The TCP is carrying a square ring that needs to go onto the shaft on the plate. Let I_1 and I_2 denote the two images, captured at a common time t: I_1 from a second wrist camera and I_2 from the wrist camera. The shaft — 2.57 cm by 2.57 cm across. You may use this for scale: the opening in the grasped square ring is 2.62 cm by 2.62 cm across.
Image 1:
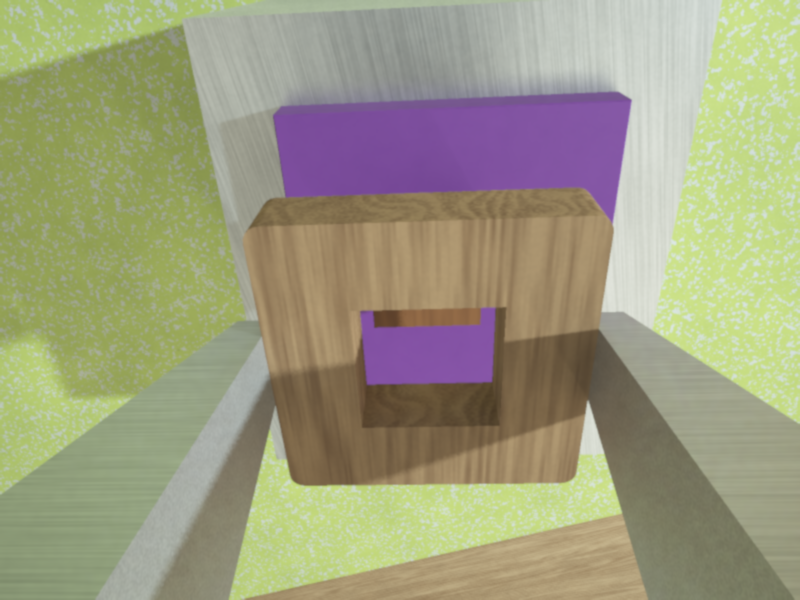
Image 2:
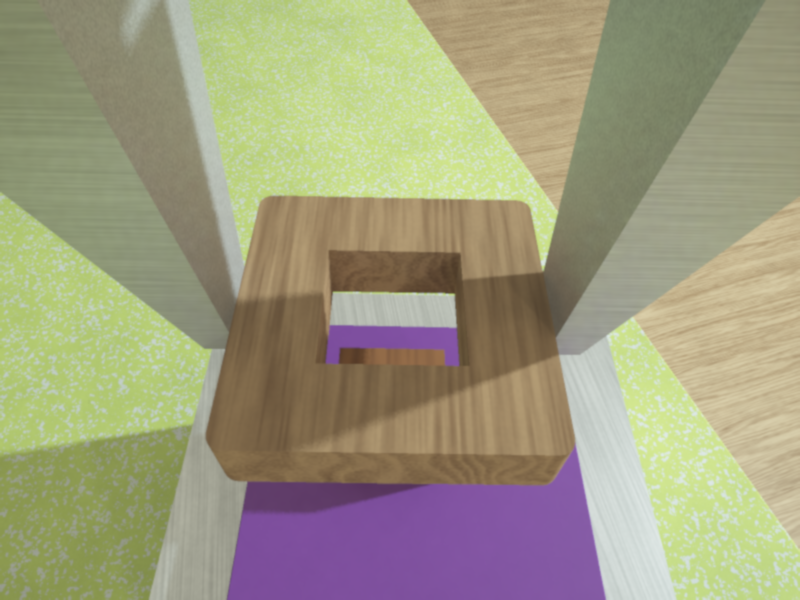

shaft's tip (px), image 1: (425, 279)
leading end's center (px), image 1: (427, 331)
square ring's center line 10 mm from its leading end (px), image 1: (428, 361)
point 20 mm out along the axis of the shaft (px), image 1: (427, 326)
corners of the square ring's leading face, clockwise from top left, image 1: (259, 197), (593, 186), (560, 436), (303, 440)
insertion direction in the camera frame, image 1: [0.02, -0.51, 0.86]
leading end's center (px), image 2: (392, 343)
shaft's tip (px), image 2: (391, 395)
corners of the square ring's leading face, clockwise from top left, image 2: (270, 238), (517, 242), (558, 486), (221, 481)
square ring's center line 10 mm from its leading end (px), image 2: (393, 313)
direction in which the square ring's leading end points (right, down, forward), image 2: [-0.02, 0.62, 0.79]
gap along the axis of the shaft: 22 mm
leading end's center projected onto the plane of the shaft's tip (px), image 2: (391, 395)
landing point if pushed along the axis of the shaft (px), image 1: (425, 279)
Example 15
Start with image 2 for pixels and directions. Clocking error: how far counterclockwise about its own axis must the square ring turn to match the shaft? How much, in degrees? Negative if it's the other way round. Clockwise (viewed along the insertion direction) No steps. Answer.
0.0
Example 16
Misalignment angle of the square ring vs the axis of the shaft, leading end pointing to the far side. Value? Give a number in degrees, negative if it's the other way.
0.0
